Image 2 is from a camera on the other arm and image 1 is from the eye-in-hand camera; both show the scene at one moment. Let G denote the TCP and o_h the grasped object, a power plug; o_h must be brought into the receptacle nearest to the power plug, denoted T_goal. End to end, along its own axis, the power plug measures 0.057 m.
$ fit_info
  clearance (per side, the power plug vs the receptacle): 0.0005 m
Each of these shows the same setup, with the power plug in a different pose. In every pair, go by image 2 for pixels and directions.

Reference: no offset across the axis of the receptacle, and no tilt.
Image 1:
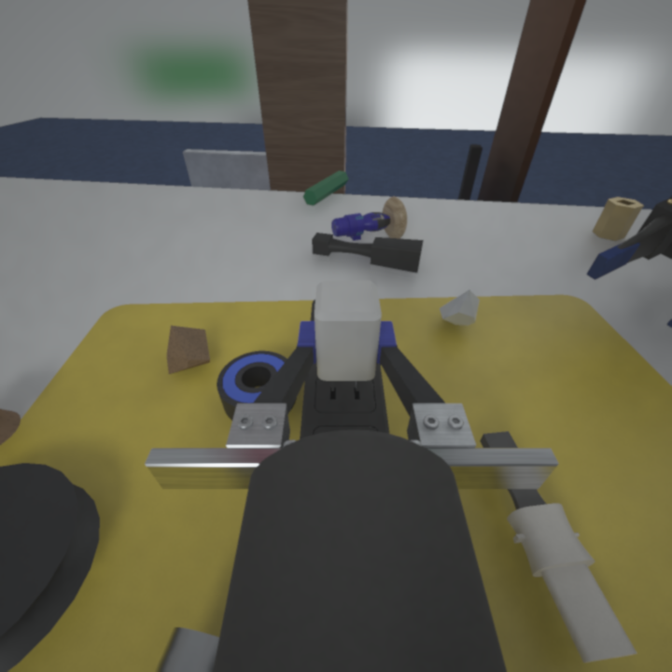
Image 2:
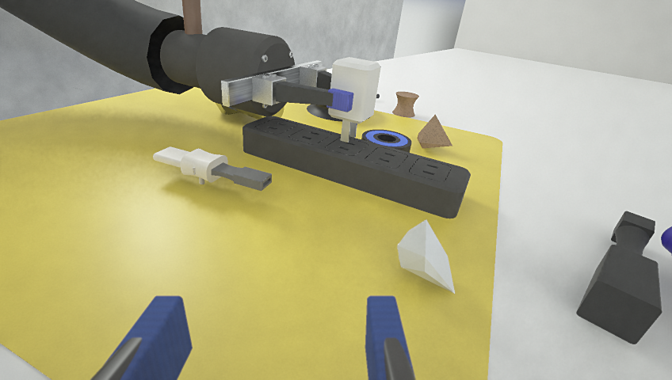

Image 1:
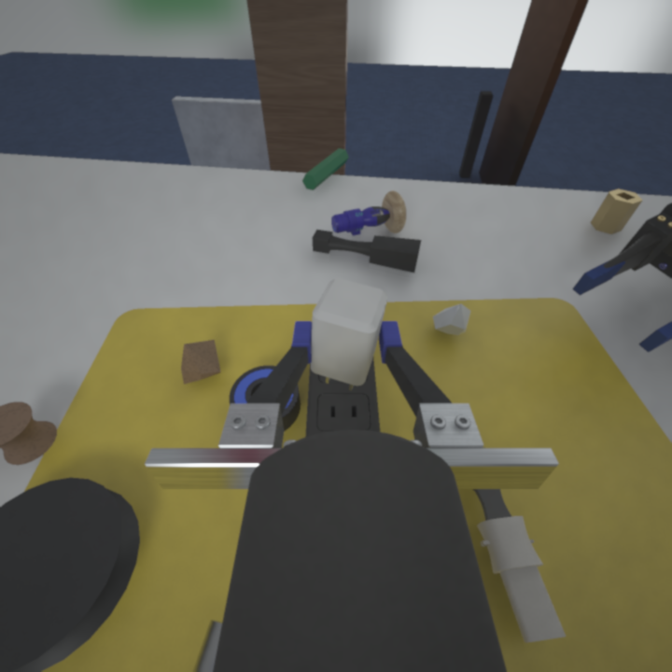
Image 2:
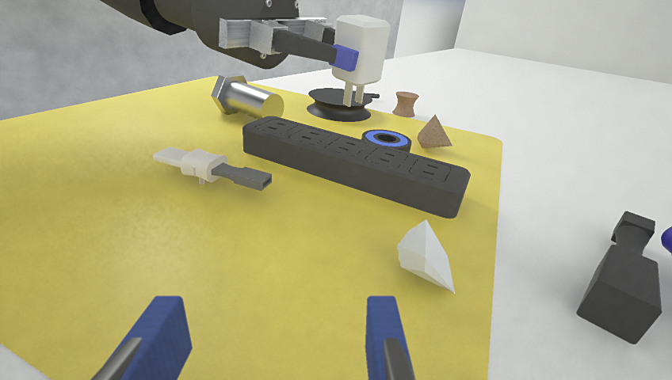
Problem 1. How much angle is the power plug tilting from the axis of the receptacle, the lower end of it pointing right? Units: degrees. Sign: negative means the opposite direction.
-1
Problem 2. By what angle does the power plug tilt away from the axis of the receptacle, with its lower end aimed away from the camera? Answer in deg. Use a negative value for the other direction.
5
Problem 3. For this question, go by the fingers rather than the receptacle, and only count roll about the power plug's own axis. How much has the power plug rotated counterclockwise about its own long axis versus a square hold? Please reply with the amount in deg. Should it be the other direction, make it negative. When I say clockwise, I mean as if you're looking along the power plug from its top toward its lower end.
-18
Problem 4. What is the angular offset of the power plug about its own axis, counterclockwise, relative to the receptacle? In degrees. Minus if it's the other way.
-18
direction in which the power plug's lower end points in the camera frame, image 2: [-0.10, 0.82, 0.57]
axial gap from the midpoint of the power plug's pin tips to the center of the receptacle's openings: 32 mm

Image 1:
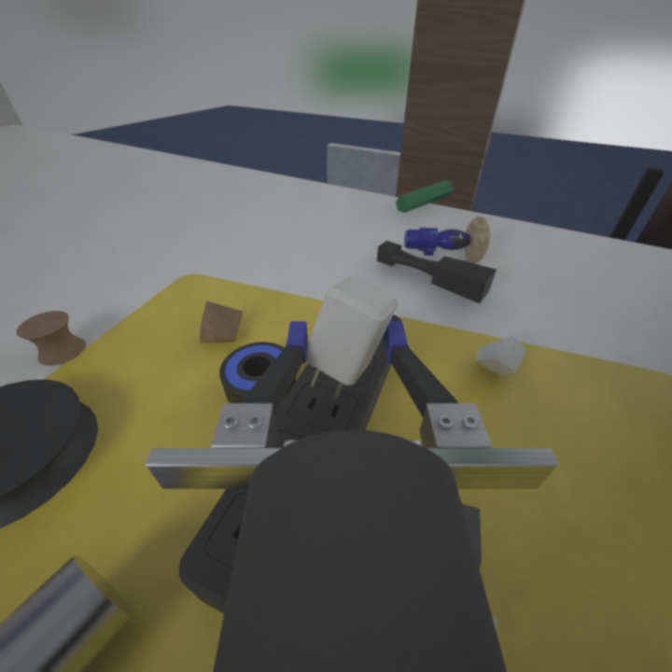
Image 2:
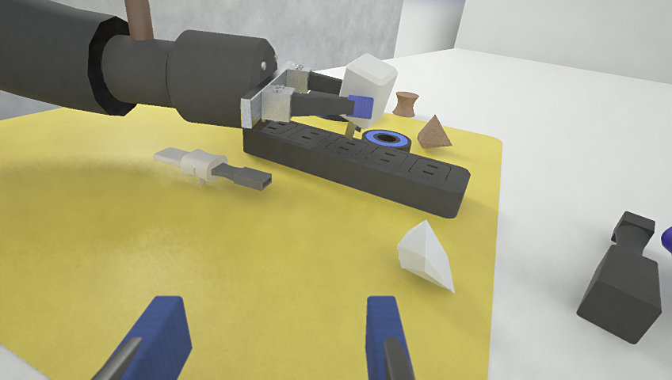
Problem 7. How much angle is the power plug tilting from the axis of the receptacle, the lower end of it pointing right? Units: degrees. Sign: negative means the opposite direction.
-8
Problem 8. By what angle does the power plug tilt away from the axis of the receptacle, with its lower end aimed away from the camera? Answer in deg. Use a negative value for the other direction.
19
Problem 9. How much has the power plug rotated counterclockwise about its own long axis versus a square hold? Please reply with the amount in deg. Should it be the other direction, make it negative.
-25
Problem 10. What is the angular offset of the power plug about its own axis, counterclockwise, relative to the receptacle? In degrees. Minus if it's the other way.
-5
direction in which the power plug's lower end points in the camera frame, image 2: [-0.20, 0.64, 0.74]
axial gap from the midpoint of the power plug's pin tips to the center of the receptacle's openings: 10 mm
